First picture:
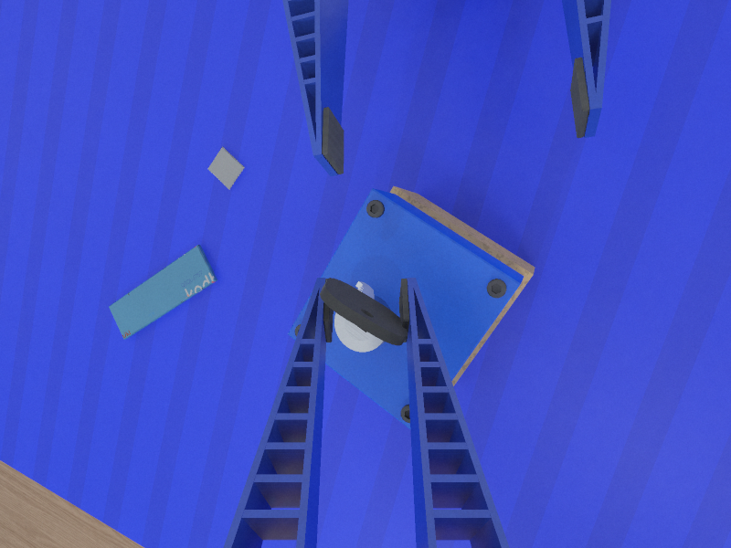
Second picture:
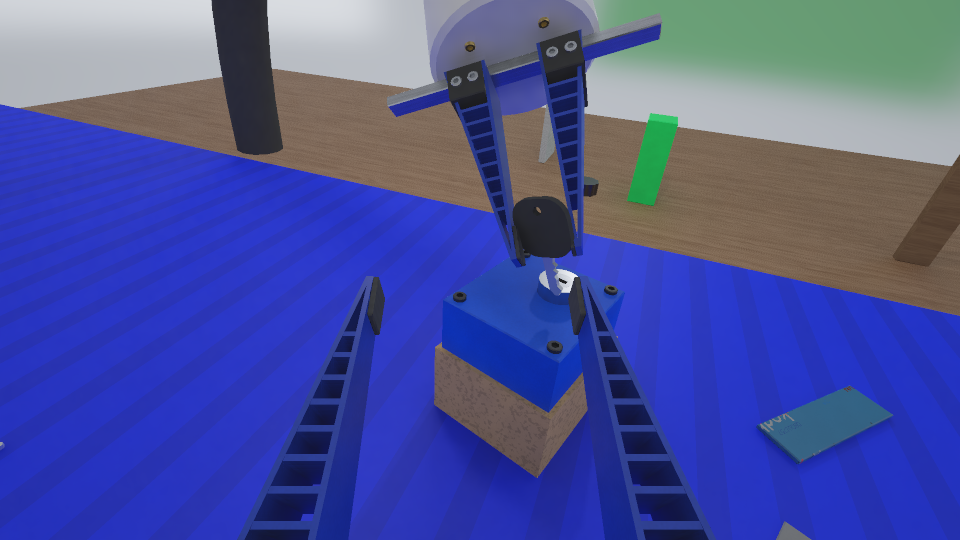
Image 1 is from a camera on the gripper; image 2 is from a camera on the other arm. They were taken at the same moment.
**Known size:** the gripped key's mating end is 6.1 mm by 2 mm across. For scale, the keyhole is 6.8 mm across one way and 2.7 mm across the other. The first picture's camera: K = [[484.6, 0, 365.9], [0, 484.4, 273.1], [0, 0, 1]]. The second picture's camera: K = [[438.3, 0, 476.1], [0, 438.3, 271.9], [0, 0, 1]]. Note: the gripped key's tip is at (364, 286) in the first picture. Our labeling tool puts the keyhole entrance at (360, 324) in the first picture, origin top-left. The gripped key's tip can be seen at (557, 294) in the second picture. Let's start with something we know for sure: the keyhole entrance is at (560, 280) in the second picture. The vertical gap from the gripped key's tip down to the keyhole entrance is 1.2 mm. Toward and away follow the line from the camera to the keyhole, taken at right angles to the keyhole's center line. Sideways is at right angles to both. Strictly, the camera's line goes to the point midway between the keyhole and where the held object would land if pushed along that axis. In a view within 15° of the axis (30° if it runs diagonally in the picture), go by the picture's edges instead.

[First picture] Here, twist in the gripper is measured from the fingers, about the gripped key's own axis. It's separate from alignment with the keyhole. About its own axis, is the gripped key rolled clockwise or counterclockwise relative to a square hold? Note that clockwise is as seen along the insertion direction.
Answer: Clockwise
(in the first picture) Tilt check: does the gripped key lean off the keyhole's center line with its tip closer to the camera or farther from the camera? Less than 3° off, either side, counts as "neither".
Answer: Farther
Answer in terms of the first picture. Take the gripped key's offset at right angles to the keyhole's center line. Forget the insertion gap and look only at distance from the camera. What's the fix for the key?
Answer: Move it away from the camera.
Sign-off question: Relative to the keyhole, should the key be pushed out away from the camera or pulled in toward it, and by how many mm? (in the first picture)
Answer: Out away from the camera, 7 mm
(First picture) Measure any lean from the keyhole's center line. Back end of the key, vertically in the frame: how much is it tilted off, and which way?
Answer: 13°, down
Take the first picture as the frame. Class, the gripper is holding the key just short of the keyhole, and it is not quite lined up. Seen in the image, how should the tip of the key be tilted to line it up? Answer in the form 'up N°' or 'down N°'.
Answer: down 13°
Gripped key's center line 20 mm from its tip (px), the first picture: (364, 299)
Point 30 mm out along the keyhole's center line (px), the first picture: (324, 341)
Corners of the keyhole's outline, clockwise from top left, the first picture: (354, 315), (369, 326), (366, 332), (351, 321)
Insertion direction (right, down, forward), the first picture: [0.34, -0.08, 0.94]
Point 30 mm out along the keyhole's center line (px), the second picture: (571, 223)
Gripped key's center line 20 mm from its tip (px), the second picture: (548, 254)
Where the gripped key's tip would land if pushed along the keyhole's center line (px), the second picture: (557, 296)
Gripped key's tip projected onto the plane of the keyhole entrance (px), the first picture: (365, 285)
